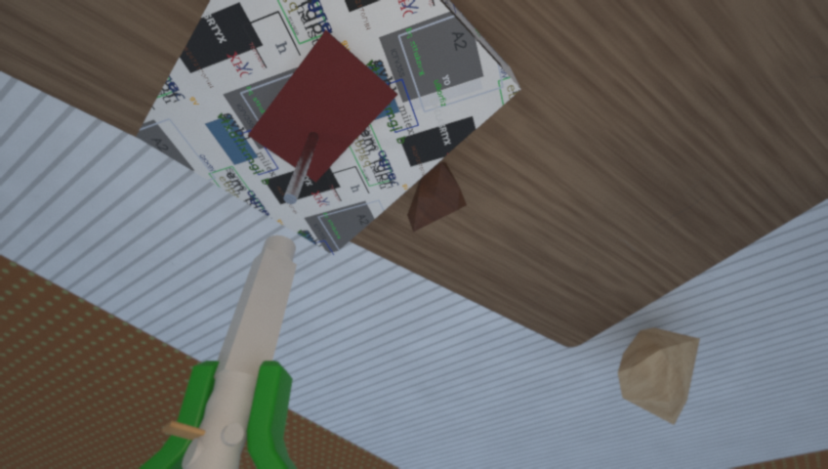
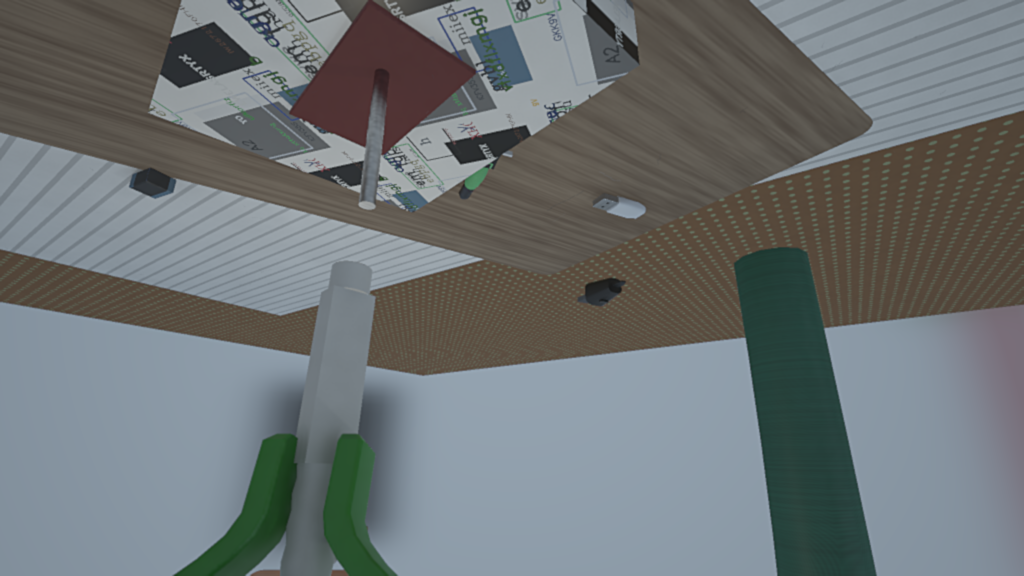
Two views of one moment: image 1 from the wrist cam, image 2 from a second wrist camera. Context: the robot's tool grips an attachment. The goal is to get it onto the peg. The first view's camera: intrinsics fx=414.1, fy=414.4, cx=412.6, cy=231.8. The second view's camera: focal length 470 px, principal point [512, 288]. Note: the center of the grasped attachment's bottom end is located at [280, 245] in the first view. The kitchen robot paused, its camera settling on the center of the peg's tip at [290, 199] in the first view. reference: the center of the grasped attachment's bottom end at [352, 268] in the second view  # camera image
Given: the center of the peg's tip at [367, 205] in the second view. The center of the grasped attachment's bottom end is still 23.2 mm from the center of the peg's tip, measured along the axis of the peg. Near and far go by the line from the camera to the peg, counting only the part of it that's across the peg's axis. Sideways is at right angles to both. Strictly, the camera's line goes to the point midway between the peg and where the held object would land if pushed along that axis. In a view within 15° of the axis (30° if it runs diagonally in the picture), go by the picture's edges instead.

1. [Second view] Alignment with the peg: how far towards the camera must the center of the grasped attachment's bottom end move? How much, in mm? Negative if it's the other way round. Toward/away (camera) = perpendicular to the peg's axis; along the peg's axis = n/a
-4

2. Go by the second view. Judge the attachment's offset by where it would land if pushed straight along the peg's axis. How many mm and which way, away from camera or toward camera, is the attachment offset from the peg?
4 mm toward the camera.

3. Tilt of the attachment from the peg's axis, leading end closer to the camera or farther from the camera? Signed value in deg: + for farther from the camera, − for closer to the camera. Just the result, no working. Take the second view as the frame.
+1

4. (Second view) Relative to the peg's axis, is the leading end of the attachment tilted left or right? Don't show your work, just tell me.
Right
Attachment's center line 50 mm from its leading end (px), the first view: [242, 369]
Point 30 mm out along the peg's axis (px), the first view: [271, 249]
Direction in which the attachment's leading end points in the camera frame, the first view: [-0.02, -0.68, 0.73]
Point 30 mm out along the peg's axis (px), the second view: [356, 294]
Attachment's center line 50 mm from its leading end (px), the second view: [325, 447]
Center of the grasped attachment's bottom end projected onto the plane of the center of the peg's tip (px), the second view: [360, 198]
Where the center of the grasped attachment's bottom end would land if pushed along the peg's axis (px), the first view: [293, 207]

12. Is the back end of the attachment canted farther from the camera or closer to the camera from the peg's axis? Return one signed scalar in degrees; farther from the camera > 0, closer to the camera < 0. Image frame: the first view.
+1
